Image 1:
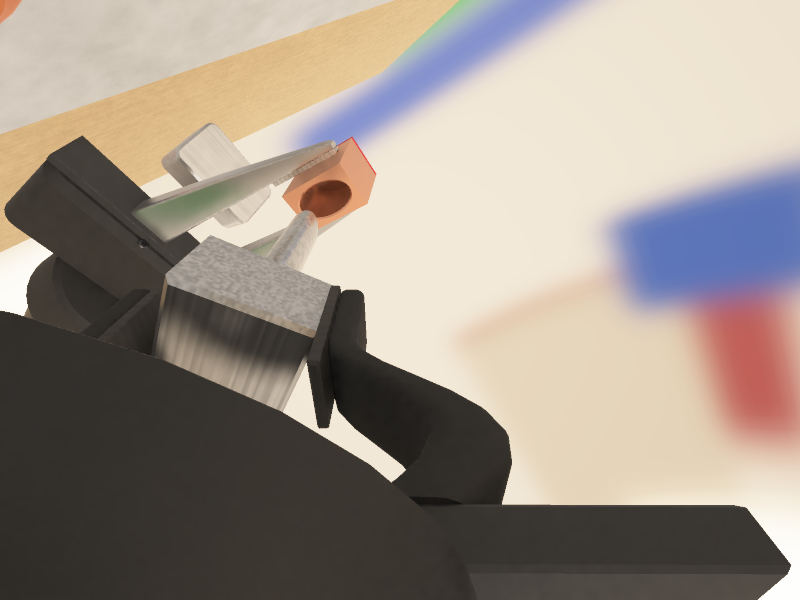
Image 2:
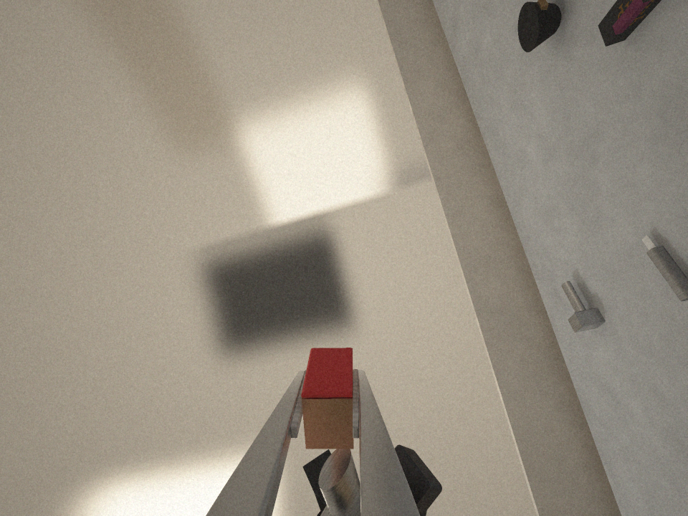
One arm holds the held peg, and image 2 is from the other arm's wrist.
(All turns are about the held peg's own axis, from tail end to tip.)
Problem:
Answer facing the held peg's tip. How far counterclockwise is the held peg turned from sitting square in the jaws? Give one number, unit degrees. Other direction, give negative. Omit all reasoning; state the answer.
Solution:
+26

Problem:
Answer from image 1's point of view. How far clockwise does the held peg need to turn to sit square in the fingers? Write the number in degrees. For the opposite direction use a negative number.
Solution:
-26
